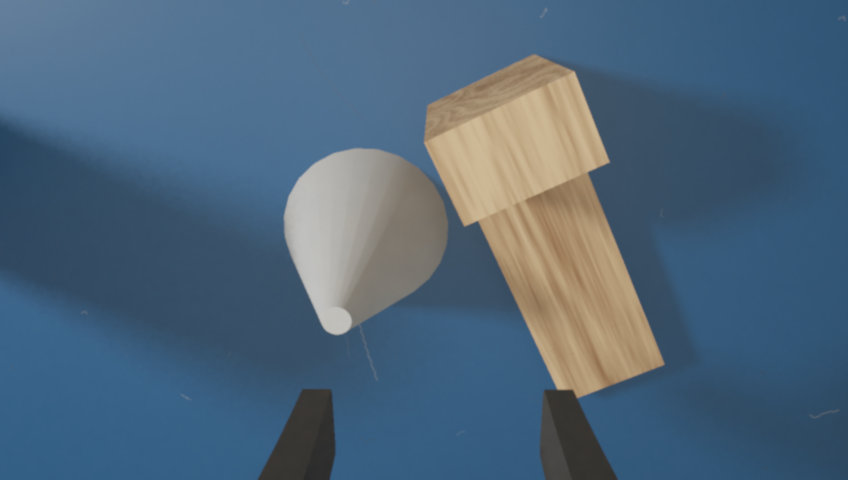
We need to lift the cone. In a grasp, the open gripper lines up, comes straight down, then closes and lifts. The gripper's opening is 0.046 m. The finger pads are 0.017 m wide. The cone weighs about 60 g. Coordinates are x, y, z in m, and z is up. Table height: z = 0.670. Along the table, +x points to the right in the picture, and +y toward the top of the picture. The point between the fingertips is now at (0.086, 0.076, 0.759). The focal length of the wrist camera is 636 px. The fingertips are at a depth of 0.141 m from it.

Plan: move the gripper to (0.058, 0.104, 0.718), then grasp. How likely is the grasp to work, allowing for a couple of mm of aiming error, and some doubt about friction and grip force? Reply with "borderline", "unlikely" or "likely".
borderline

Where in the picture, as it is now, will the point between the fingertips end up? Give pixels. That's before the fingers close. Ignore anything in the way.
(329, 240)

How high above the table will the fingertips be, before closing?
0.048 m

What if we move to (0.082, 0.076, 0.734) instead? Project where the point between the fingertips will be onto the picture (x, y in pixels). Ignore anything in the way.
(421, 361)

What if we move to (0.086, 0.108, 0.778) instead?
(434, 331)

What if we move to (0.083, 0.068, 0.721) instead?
(423, 362)
